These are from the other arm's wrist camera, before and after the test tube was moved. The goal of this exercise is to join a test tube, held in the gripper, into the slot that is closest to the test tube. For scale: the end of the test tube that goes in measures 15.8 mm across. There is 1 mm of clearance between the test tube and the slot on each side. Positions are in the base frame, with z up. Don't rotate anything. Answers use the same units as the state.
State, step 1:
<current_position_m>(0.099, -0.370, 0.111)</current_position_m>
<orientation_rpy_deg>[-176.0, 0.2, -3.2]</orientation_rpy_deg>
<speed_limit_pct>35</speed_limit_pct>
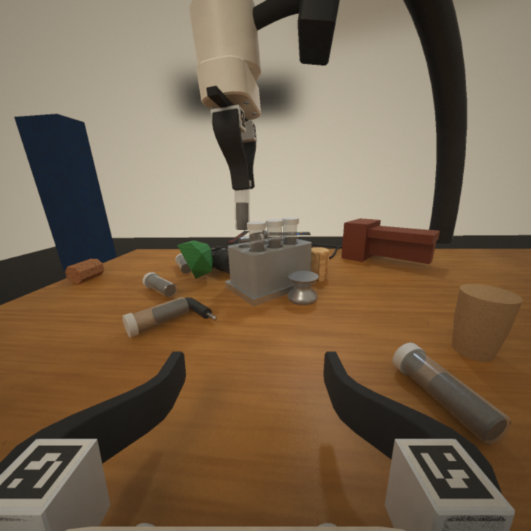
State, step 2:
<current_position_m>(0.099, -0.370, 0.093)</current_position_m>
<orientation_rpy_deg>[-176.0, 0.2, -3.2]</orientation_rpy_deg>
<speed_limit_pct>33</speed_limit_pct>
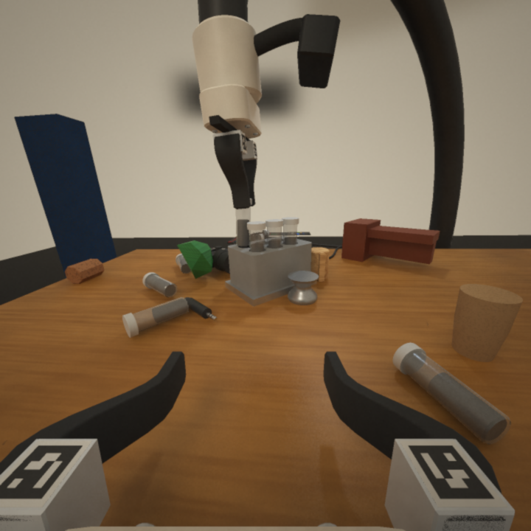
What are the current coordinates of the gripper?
(0.099, -0.370, 0.093)
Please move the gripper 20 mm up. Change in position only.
(0.000, 0.000, 0.020)
